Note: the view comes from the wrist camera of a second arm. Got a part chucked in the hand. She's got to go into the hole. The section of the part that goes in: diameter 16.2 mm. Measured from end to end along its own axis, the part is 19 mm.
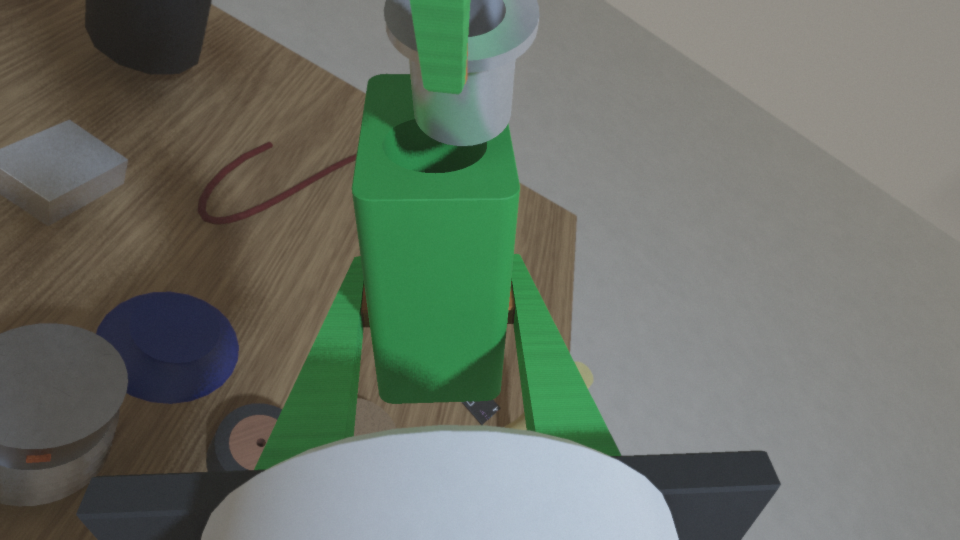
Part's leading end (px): (462, 110)
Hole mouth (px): (435, 143)
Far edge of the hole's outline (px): (435, 116)
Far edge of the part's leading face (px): (461, 76)
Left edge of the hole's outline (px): (382, 142)
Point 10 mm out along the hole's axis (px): (434, 88)
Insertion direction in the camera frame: [-0.03, 0.73, 0.69]
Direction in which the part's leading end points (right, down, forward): [-0.02, 0.53, 0.85]
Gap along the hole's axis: 5 mm
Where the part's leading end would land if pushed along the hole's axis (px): (462, 136)
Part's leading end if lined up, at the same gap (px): (434, 116)
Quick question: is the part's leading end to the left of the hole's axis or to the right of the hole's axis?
Right
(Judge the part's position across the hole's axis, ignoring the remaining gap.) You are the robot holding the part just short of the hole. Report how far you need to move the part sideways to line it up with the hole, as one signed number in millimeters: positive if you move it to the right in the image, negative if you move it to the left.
-5 mm
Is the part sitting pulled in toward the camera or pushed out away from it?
Pushed out away from the camera, 2 mm.
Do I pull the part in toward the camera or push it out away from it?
Pull it in toward the camera, 2 mm.
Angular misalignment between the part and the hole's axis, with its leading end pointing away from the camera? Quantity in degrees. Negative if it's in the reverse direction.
+15
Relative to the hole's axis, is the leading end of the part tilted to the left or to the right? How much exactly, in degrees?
Right, 1°
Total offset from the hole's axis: 5 mm
